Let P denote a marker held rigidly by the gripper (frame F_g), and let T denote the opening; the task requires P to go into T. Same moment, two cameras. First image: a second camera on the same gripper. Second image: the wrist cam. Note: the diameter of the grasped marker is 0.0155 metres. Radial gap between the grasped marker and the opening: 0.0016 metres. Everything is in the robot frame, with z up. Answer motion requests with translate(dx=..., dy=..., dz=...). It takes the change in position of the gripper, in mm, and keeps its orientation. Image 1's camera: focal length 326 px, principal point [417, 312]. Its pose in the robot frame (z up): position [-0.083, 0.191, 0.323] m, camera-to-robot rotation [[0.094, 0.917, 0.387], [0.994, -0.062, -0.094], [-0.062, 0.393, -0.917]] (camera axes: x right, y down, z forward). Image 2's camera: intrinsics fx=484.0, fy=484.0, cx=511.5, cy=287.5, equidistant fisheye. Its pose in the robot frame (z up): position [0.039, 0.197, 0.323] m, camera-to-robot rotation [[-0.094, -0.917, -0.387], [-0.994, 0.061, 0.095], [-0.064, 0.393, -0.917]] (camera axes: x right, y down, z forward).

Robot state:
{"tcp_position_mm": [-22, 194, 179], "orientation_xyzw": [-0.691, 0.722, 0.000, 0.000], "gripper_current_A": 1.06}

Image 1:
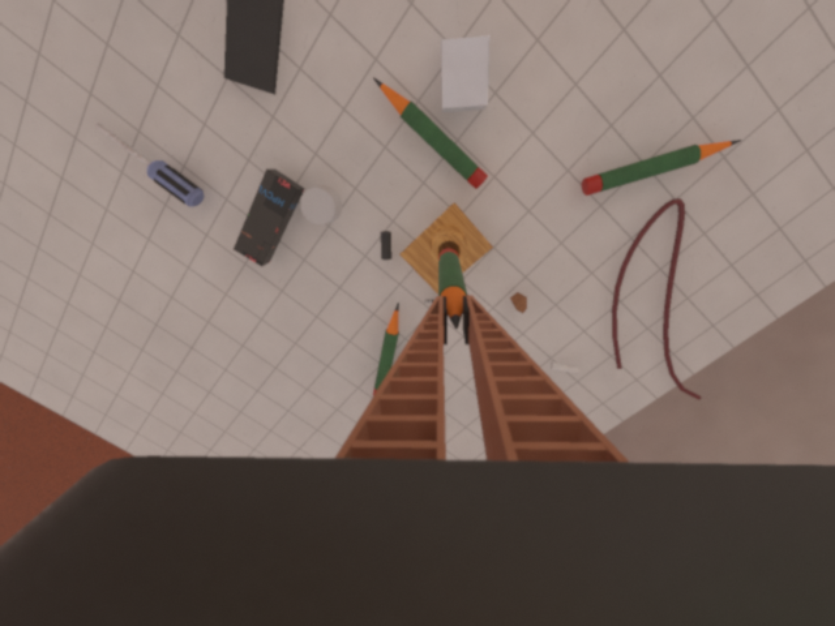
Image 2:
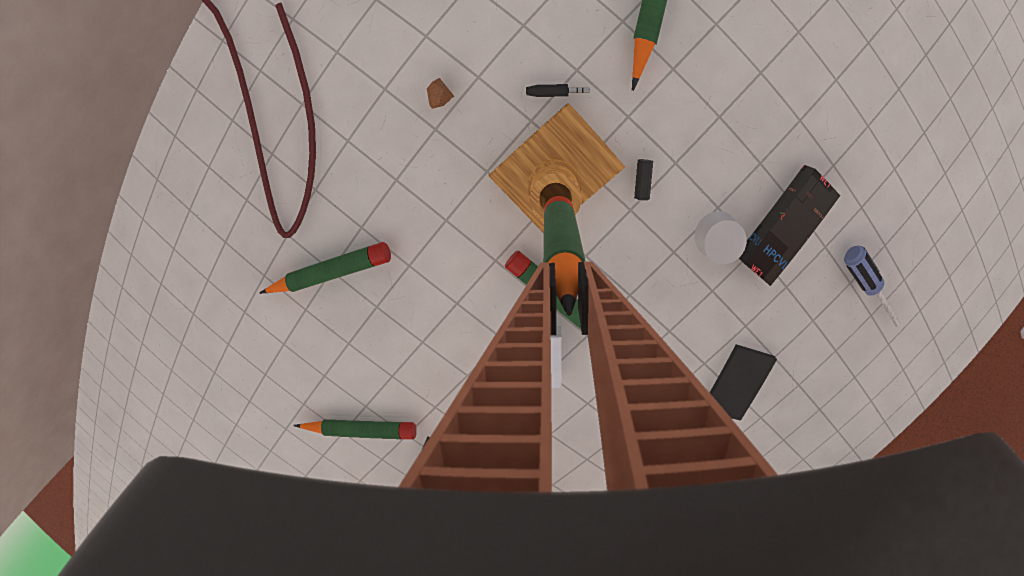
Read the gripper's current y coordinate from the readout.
194
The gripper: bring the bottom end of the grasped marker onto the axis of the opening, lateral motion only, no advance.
translate(dx=1, dy=1, dz=0)
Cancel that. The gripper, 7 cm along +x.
translate(dx=70, dy=0, dz=0)
